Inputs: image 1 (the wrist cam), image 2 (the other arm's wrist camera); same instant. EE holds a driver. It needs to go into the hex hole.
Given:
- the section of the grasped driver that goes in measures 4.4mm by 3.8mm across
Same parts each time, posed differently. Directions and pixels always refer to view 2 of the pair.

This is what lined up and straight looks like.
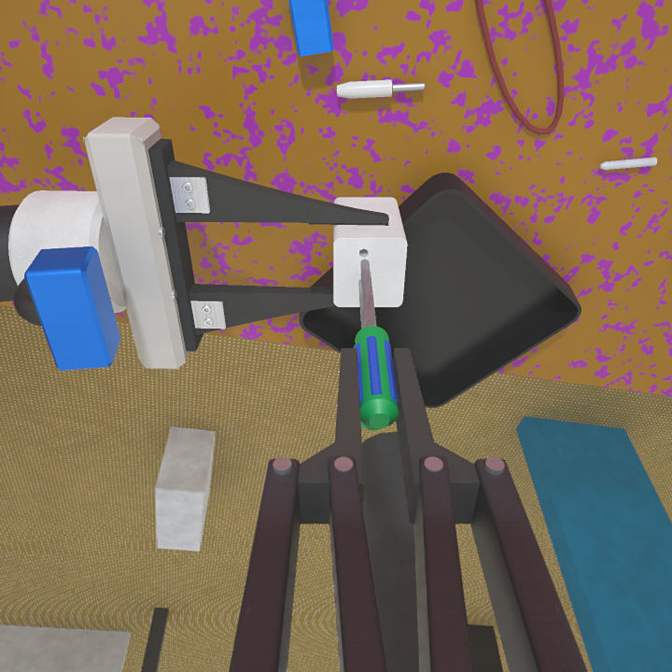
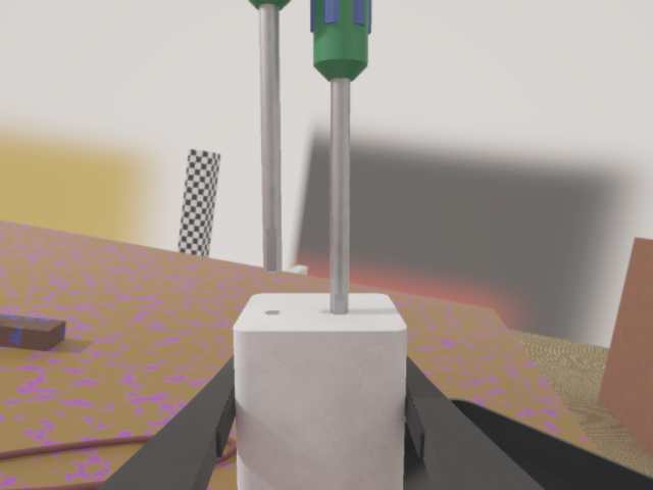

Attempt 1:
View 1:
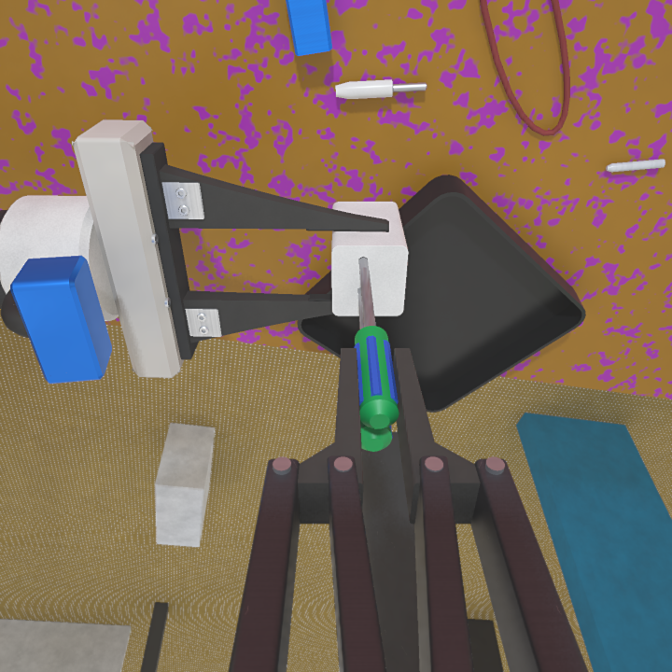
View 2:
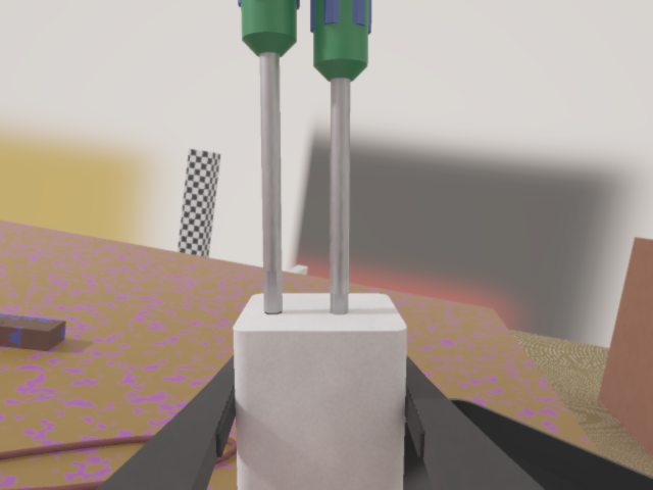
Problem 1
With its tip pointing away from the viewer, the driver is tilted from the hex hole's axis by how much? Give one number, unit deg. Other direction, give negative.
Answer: -0.4
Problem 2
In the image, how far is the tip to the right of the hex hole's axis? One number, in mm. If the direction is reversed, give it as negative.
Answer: 0.0
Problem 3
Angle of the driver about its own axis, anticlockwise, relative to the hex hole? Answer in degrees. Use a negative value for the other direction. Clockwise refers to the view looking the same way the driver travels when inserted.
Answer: 0.0
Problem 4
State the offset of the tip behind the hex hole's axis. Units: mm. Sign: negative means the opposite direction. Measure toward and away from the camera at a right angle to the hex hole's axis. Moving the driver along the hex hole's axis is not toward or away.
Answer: 0.0
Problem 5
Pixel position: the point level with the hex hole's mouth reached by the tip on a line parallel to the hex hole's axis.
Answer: (273, 312)
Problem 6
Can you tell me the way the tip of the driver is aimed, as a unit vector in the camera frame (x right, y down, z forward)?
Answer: [0.00, 0.99, 0.13]

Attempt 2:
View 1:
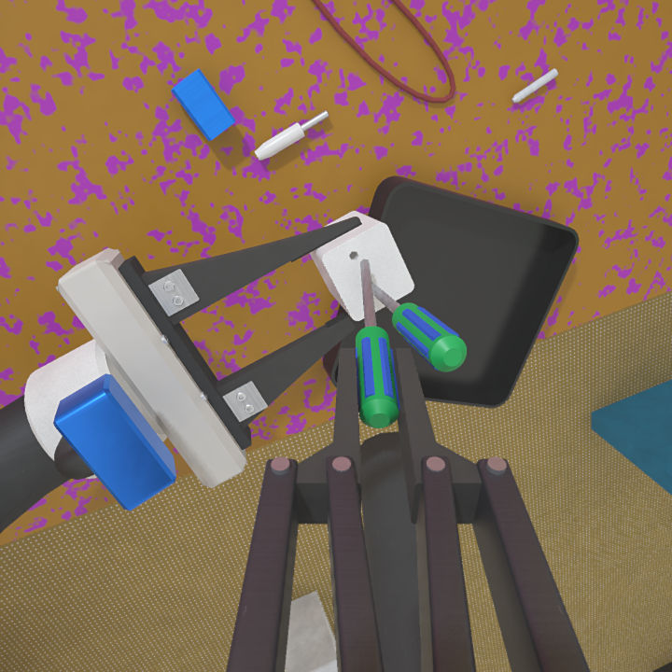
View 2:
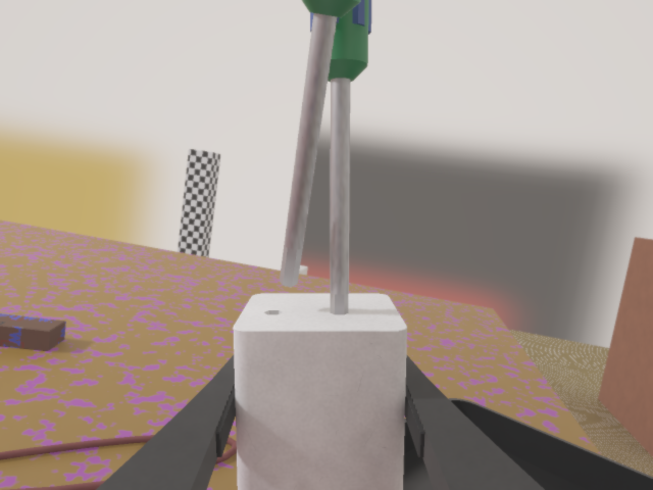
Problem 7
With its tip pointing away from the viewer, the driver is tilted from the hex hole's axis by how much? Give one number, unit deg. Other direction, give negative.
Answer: +18.5
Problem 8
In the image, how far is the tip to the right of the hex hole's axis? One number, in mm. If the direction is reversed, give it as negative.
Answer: +3.6
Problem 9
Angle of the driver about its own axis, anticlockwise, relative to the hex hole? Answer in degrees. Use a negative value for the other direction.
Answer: -4.0
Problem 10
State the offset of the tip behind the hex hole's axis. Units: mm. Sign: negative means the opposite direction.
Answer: +1.8
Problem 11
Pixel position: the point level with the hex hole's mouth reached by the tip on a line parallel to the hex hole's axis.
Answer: (288, 310)
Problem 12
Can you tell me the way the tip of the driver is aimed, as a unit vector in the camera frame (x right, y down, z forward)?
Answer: [-0.15, 0.89, 0.43]

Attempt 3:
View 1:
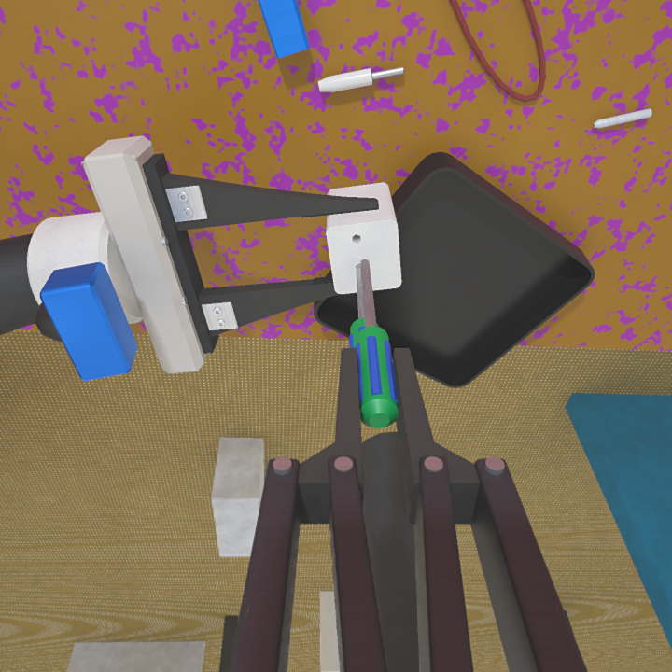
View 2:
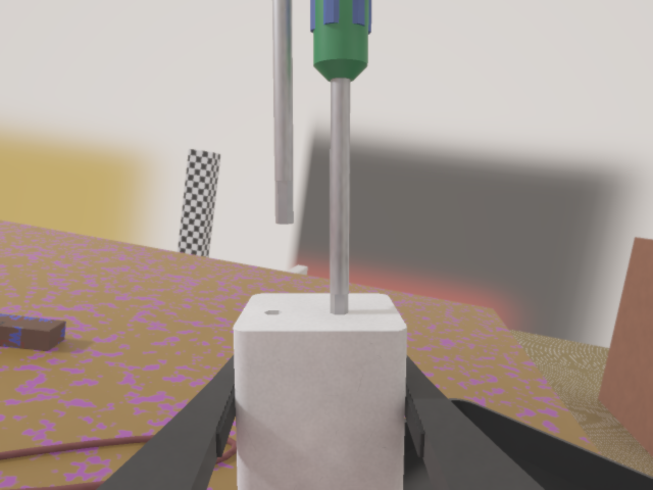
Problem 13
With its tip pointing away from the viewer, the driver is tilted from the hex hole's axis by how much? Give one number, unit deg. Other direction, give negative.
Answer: 0.0
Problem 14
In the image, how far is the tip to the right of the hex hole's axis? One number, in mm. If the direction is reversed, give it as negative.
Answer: +2.9
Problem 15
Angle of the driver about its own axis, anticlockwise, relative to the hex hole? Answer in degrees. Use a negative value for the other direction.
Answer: -7.4
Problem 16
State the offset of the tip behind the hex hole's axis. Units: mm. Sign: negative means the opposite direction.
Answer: +2.5
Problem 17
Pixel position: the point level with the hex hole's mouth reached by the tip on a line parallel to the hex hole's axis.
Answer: (285, 309)
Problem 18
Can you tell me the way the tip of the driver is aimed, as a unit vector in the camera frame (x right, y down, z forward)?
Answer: [0.00, 0.99, 0.14]

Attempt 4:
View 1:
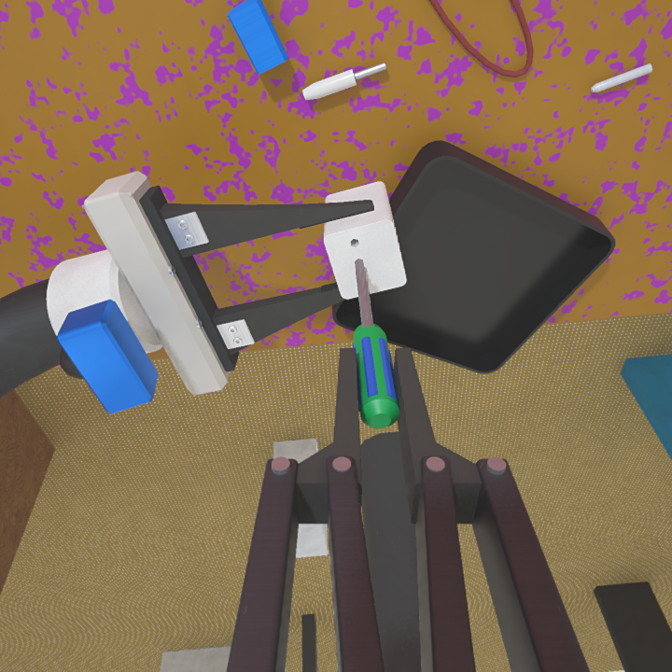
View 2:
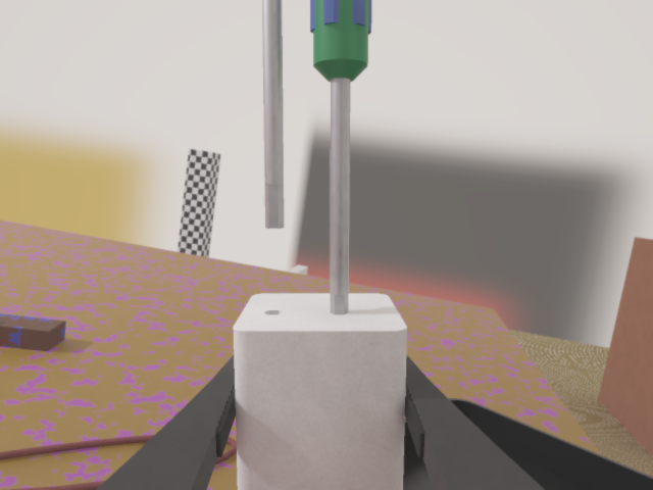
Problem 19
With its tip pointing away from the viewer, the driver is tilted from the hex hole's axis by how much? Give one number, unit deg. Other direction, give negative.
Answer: -1.5
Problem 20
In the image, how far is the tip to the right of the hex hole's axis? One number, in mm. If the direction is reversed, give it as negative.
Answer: +0.6
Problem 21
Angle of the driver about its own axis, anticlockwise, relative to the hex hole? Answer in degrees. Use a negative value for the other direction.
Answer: -1.5
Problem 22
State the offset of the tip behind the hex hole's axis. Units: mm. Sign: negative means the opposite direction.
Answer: +1.3
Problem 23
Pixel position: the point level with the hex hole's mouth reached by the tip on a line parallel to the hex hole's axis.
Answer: (275, 310)
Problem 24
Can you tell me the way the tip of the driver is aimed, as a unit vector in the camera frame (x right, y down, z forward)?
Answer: [0.00, 0.99, 0.11]

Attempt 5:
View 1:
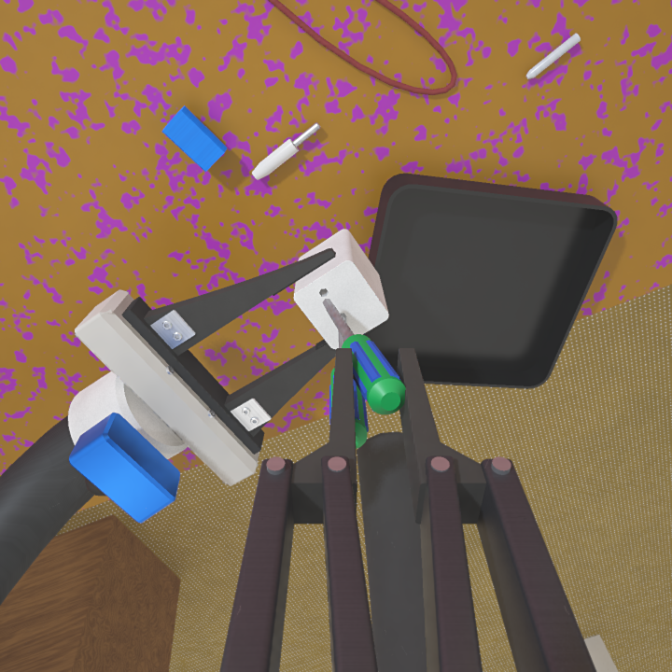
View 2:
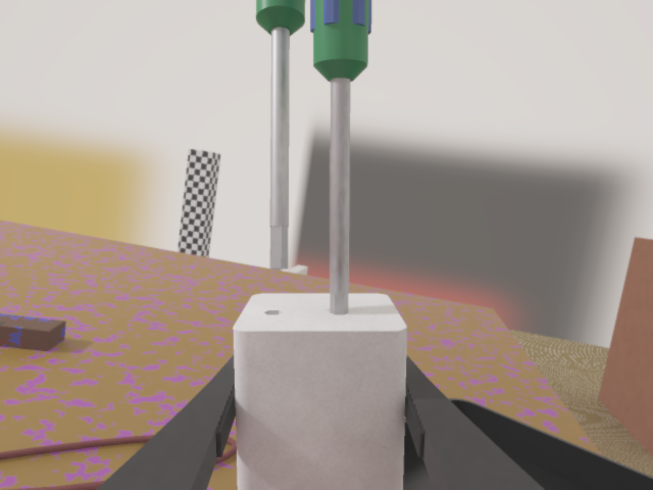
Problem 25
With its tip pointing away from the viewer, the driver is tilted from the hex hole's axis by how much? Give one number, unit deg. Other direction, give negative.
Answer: -12.4
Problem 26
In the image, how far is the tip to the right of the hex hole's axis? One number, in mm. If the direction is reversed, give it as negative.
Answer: +1.4
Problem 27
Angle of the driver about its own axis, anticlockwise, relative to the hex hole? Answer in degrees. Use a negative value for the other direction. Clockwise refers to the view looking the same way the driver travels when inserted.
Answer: -11.3
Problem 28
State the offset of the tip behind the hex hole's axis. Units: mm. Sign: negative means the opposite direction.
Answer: +0.6
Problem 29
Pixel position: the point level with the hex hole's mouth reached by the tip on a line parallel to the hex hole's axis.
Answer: (279, 311)
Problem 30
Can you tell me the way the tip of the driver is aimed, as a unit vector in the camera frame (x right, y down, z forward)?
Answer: [0.00, 1.00, -0.08]
